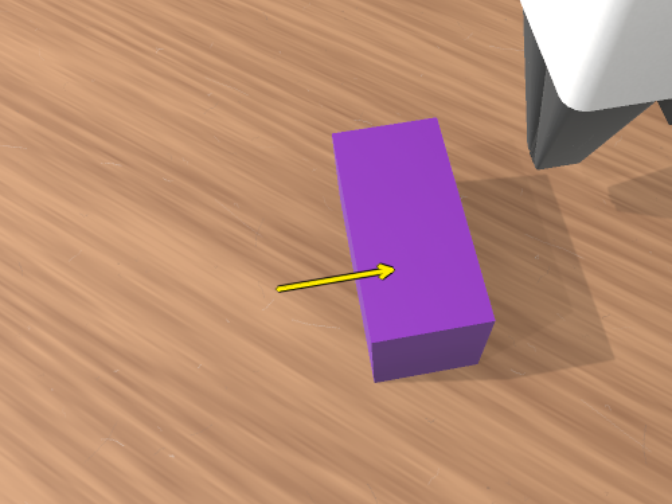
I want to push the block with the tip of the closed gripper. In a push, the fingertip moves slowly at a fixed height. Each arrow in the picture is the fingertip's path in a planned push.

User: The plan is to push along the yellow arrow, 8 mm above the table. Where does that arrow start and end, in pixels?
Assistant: From (278, 289) to (391, 269)

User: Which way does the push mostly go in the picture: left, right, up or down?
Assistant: right

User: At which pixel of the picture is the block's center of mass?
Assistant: (405, 250)

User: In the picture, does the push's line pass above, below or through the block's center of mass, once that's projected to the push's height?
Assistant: Through it

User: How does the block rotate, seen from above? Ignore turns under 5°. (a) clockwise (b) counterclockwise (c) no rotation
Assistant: c
